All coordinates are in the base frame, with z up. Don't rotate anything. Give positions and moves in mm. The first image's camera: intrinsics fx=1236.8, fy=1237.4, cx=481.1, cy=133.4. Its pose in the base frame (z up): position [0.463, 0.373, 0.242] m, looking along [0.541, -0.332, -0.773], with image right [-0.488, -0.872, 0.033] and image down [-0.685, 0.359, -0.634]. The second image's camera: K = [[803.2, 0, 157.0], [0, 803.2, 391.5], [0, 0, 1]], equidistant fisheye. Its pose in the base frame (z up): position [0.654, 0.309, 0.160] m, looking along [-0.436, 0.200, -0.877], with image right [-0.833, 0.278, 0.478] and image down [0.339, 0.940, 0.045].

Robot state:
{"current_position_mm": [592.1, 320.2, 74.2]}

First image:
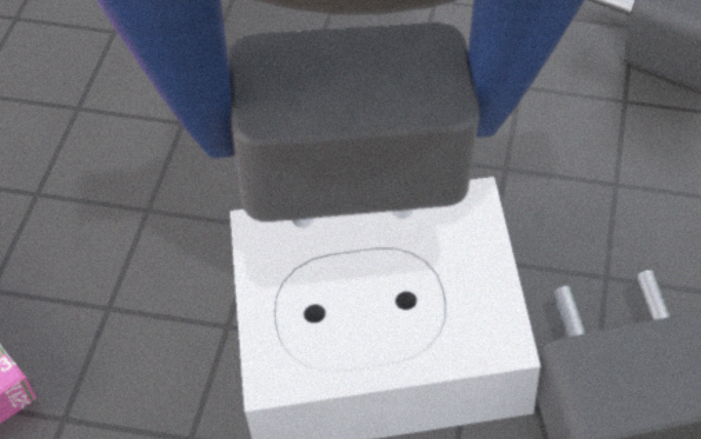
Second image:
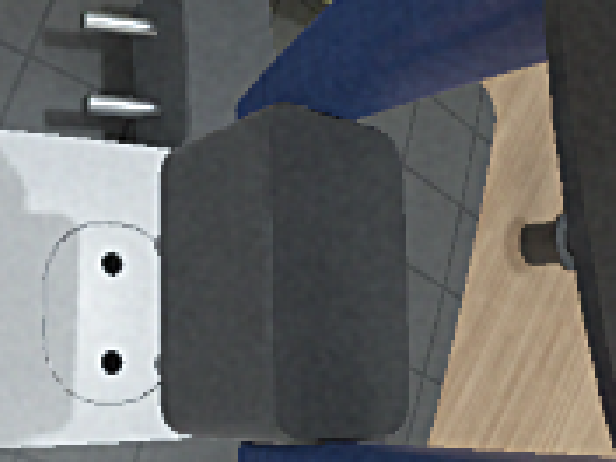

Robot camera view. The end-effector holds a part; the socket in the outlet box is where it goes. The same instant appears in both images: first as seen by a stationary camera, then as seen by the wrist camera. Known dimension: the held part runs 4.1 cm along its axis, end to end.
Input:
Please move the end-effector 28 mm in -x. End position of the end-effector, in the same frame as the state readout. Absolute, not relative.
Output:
[564.1, 320.2, 74.2]
